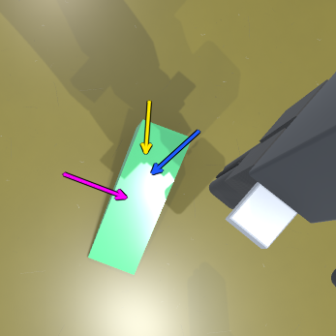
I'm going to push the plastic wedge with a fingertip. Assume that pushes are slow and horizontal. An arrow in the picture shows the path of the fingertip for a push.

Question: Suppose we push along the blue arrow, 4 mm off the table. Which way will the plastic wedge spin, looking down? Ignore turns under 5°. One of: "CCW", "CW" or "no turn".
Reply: no turn
